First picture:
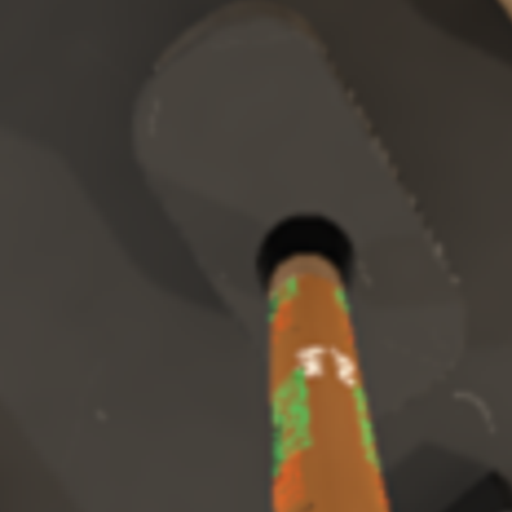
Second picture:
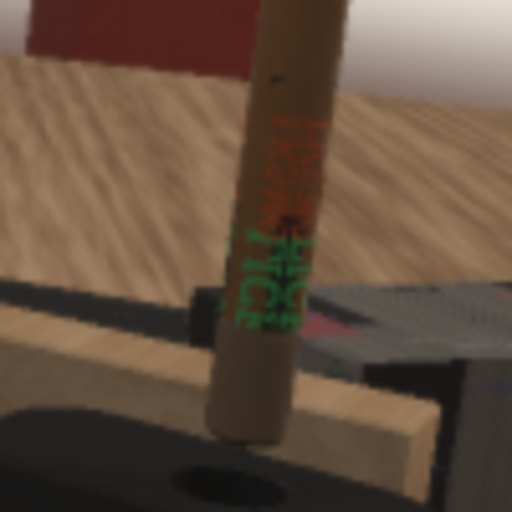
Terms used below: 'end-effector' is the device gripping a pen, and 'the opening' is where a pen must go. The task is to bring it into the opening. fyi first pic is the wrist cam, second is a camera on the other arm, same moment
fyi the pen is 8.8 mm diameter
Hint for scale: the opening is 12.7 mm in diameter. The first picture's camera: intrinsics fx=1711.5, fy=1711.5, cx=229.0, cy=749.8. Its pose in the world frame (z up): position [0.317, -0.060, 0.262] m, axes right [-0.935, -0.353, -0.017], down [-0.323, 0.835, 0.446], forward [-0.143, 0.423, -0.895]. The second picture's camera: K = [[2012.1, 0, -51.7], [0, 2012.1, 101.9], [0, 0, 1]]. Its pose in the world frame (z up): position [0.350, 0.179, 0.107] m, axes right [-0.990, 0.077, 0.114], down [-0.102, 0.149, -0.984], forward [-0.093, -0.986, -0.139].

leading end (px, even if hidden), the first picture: (305, 290)
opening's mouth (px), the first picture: (306, 264)
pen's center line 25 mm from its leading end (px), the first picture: (310, 336)
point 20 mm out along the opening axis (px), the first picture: (310, 297)
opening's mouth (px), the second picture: (227, 486)
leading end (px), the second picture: (244, 438)
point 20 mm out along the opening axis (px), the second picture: (253, 304)
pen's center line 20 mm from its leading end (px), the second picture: (270, 253)
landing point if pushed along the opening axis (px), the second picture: (236, 493)
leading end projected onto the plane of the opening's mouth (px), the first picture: (304, 280)

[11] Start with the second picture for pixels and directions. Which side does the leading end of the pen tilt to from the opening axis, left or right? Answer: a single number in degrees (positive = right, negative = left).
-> 0.0

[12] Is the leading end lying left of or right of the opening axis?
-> right

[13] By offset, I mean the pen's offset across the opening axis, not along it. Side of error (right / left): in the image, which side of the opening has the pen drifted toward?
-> Right

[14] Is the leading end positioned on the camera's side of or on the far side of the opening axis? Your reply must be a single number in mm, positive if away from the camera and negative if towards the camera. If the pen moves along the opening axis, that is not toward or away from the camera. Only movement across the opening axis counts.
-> -1.7

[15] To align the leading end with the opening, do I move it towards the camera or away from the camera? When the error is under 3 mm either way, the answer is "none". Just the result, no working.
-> none
